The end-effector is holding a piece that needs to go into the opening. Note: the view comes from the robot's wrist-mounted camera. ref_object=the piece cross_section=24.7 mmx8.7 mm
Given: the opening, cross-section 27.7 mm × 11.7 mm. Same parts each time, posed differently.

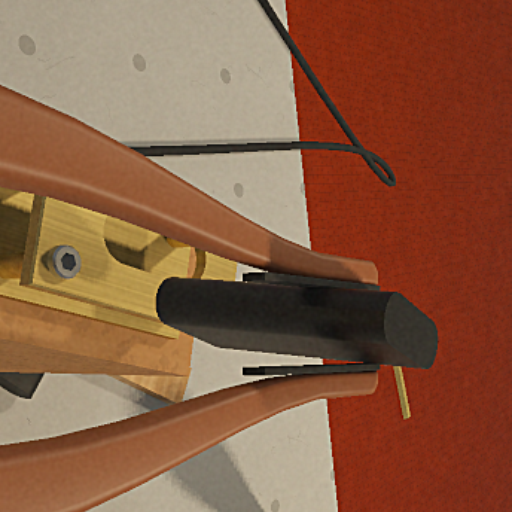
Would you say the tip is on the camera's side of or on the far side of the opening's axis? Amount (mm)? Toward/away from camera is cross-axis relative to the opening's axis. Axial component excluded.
Camera's side, 9 mm
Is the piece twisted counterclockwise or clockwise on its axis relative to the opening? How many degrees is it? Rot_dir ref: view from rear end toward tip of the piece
Clockwise, 5 degrees
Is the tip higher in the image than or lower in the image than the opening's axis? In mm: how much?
Lower, 13 mm
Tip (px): [197, 314]
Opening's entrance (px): [158, 246]

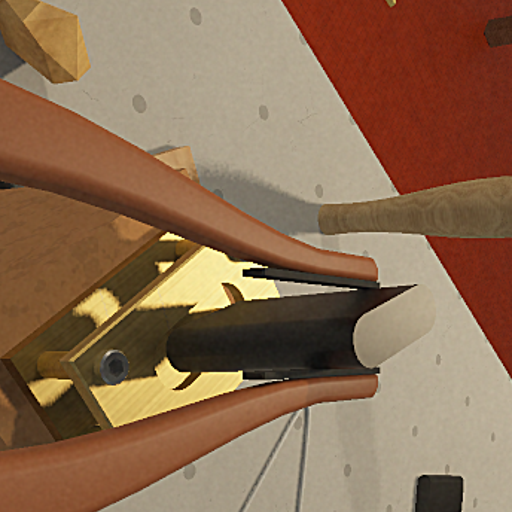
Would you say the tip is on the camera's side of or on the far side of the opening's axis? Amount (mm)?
0 mm
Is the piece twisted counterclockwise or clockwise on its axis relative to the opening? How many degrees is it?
Clockwise, 16 degrees
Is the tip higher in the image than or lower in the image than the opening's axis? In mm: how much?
0 mm
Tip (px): [215, 335]
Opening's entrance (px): [203, 334]

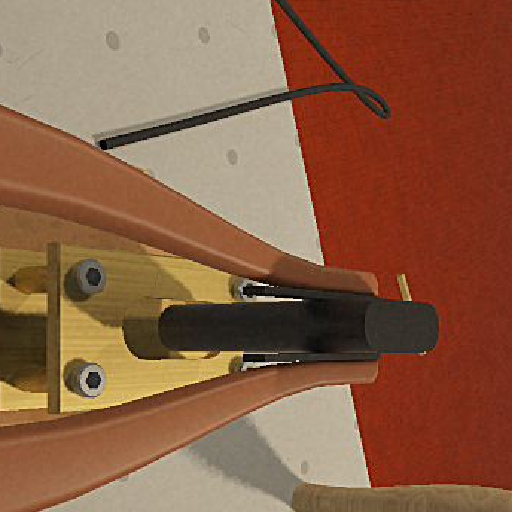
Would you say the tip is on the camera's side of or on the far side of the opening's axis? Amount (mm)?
0 mm
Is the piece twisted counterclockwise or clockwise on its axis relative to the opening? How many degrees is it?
0 degrees
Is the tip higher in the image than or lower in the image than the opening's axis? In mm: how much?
0 mm
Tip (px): [207, 328]
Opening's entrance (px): [178, 329]
